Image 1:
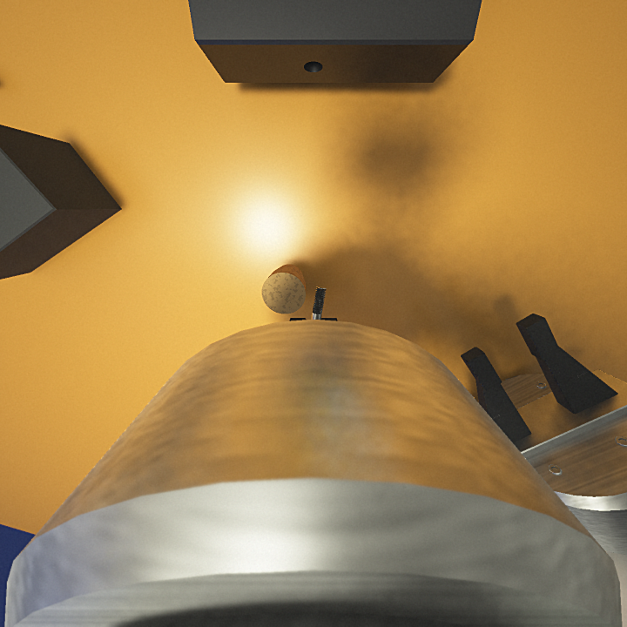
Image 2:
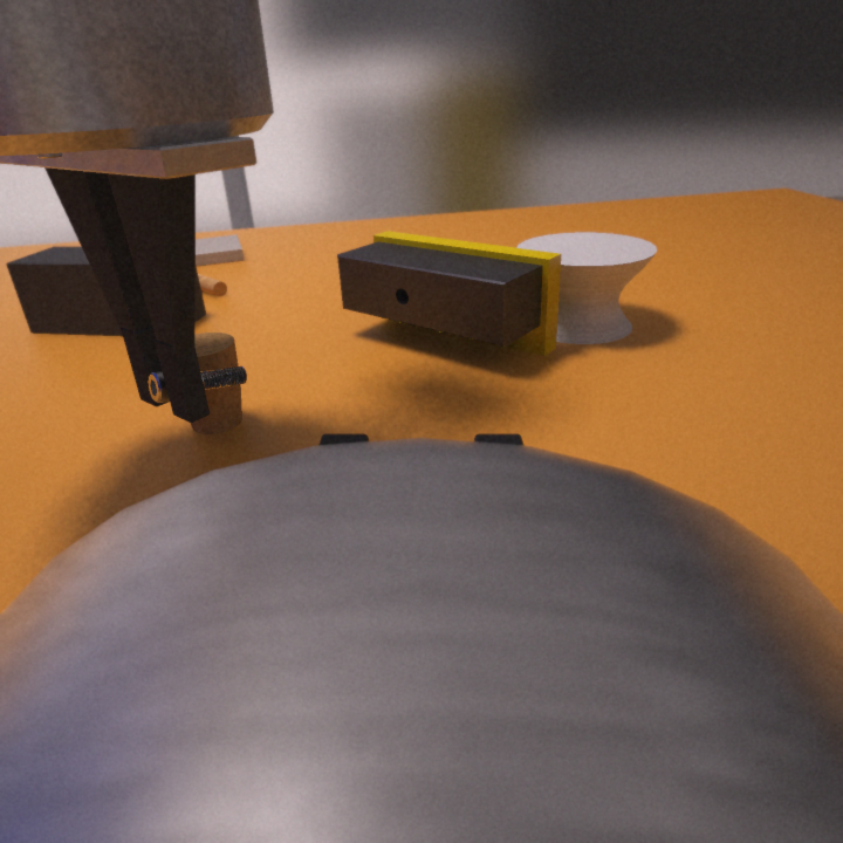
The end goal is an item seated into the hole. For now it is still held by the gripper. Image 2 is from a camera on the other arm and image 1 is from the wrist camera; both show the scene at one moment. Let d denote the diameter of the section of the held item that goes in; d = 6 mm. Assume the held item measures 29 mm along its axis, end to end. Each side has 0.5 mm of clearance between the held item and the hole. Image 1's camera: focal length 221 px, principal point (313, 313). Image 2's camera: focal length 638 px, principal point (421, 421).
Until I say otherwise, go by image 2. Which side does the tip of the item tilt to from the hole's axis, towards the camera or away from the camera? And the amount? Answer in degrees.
towards, 4 deg
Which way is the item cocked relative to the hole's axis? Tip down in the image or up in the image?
down
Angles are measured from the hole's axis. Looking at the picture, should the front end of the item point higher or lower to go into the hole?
higher
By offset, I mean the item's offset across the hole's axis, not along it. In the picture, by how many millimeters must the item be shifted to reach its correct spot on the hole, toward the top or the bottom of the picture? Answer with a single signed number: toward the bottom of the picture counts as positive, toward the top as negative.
-3.7 mm
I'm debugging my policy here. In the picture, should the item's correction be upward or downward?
Upward
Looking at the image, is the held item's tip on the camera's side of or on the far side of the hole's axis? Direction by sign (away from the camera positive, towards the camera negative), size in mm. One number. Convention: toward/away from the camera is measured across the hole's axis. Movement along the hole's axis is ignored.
-3.2
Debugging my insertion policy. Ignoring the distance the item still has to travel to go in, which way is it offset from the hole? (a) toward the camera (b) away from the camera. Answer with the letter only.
a
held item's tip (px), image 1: (321, 287)
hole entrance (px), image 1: (313, 67)
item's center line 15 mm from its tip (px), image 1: (316, 313)
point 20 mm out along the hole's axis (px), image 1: (313, 134)
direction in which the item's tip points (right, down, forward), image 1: [0.16, -0.96, -0.25]
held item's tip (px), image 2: (243, 374)
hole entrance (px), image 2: (402, 296)
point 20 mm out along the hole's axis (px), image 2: (369, 310)
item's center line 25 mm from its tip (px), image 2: (167, 386)
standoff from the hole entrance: 86.1 mm
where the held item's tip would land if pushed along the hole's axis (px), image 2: (410, 302)
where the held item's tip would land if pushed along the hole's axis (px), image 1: (325, 70)
